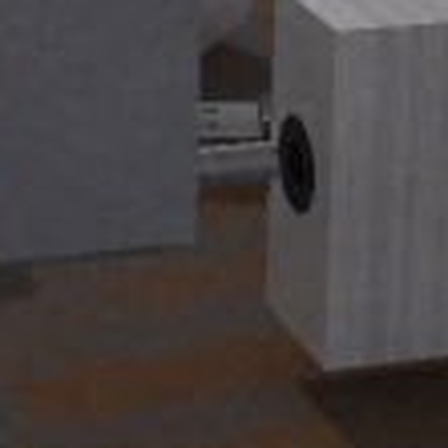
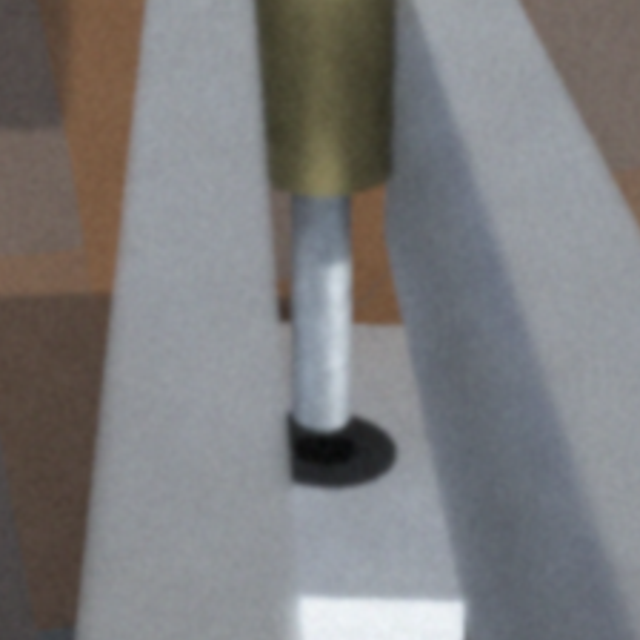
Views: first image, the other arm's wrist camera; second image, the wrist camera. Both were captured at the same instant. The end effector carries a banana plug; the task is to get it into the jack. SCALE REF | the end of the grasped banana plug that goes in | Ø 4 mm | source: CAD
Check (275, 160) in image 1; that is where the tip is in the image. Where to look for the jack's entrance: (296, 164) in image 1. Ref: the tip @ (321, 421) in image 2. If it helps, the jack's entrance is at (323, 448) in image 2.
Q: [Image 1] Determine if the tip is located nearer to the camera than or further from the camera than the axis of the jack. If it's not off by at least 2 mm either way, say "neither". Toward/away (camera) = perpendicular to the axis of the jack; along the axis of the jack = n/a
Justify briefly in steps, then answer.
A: Image 1: tip at (275, 160), jack at (296, 164)
Image 2: tip at (321, 421), jack at (323, 448)
Let g be the gap along the axis, d the offset away from image 1's camera, and s the offset downward in image 1
s ≈ -0.6 mm
In image 1 it looks 2.0 mm out along the axis: 0.94 g + 0.34 d = 2.0
In image 2 it looks -0.2 mm across the axis (right is positive): 0.89 d - 0.45 s = -0.2
Solving: g = 2.3 mm, d = -0.5 mm
Final answer: neither
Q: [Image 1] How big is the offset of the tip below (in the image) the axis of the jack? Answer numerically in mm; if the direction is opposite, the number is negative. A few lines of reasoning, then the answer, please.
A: Tip at (275, 160), jack at (296, 164)
Gap along the axis ≈ 2.3 mm
Pushed straight in, it lands at (297, 158)
Its miss has a component of 6.0 px toward the top of the picture
Scale that way ≈ 10.06 px/mm
Offset = 6.0 / 10.06 = 0.6 mm
Final answer: -0.6
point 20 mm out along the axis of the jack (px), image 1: (105, 183)
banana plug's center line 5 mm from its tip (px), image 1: (229, 165)
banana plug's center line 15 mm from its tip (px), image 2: (320, 209)
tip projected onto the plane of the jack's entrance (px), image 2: (320, 453)
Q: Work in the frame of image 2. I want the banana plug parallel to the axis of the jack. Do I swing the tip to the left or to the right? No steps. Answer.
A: left
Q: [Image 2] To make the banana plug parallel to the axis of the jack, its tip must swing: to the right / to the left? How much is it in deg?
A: 2° left
